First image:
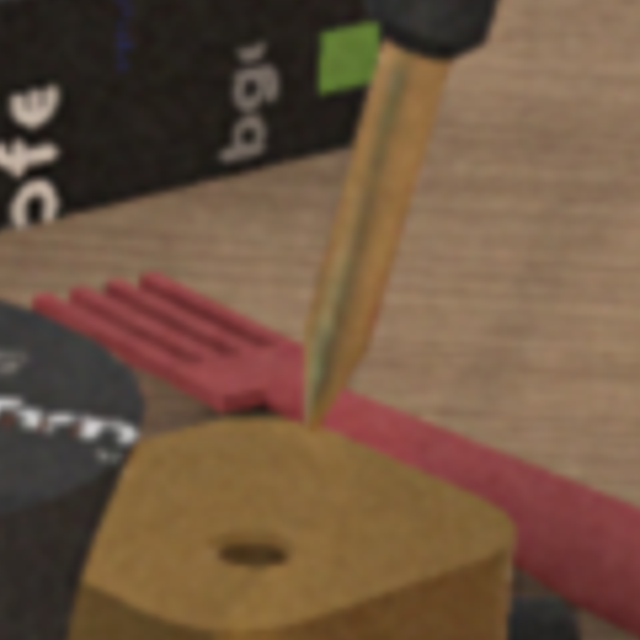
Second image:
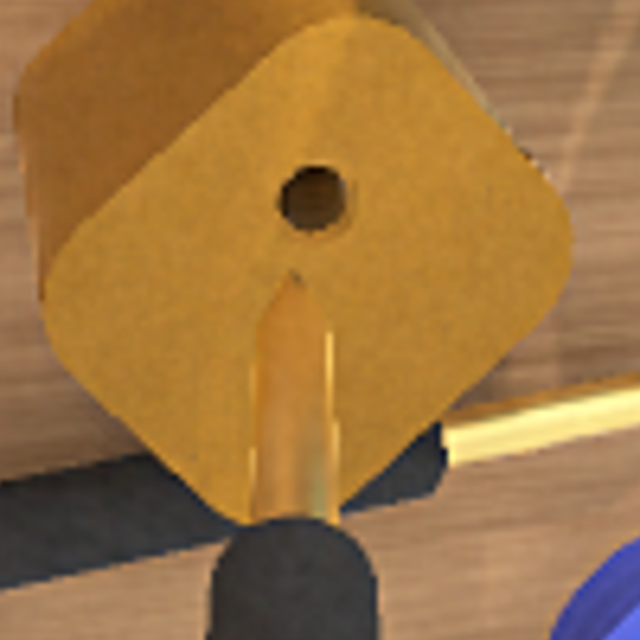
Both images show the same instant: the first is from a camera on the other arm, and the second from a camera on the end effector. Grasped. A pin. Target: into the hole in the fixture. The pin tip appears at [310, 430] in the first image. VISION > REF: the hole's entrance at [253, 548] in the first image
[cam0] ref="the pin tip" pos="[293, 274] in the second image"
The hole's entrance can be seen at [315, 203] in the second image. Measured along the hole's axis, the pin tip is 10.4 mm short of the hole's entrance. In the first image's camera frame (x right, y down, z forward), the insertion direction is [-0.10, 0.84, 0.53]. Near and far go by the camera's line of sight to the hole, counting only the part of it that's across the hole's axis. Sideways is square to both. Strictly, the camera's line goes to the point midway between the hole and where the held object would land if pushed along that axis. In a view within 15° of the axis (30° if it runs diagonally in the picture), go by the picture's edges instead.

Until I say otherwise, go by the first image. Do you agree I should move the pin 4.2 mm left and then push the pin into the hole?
Not yet. Swing the pin's rear end 12 degrees left, pivoting on its tip. Then make that move, and guide it straight in.
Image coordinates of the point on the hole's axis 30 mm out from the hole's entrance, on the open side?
[267, 185]
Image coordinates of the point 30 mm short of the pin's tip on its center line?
[413, 67]
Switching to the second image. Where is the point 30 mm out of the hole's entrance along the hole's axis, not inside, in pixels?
[420, 426]
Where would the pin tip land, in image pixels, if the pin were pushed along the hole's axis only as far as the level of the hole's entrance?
[265, 207]
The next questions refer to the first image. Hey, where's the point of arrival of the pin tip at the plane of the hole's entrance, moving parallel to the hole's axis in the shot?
[304, 550]
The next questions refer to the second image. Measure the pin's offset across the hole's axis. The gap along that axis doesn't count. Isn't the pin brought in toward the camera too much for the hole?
Yes
